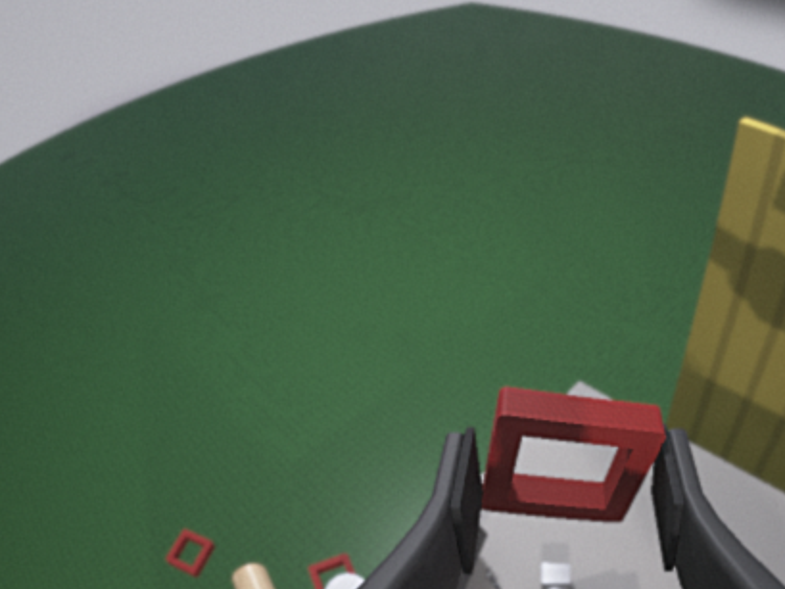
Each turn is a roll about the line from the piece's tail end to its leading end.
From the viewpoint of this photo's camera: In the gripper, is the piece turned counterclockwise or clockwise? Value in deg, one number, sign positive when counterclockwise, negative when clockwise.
-12

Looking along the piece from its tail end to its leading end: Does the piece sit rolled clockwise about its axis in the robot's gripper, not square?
yes

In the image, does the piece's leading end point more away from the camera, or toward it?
away
